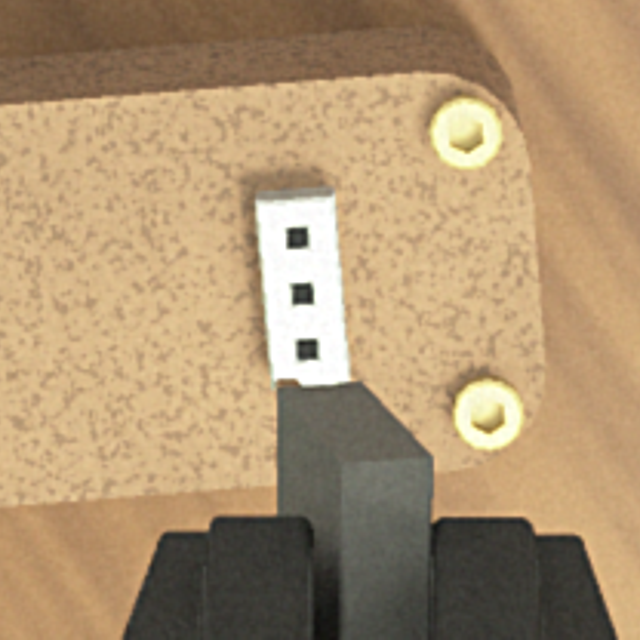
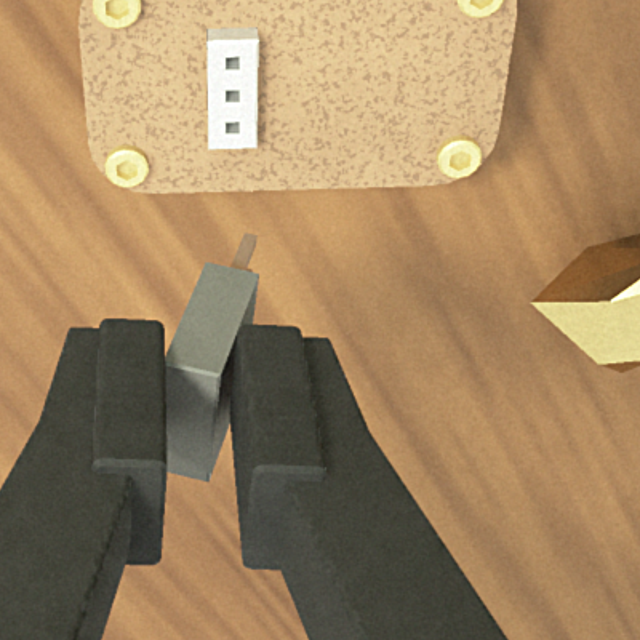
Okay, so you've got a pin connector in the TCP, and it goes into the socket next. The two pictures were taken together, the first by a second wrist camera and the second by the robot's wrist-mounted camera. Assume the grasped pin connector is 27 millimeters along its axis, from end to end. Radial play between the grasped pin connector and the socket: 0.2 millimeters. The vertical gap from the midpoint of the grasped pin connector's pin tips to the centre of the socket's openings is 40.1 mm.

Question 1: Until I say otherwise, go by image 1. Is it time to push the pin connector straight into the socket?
Not yet. Tilt the pin connector's tail end 16° left and 3° away from the camera, pivoting on its tip. Twist it 5° counterclockwise, as seen from its tail end. Then slide it straight in.
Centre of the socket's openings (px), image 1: (301, 294)
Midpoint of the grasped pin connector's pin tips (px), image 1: (285, 455)
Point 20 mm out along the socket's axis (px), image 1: (294, 367)
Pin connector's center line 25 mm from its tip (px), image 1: (380, 576)
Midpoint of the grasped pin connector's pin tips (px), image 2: (246, 273)
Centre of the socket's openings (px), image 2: (233, 97)
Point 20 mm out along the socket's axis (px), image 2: (239, 178)
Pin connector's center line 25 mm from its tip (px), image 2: (190, 414)
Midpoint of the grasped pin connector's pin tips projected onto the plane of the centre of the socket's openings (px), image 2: (233, 97)
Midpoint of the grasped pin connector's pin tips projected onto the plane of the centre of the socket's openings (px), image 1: (302, 295)
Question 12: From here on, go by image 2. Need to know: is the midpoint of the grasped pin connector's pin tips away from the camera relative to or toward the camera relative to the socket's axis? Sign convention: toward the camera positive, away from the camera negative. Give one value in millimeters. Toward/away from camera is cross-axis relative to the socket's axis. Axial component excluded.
0
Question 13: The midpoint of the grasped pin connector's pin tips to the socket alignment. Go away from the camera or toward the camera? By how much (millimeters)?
0 mm
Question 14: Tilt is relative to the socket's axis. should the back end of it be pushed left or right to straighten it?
right
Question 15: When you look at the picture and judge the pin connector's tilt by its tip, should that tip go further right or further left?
The tip should go further left.
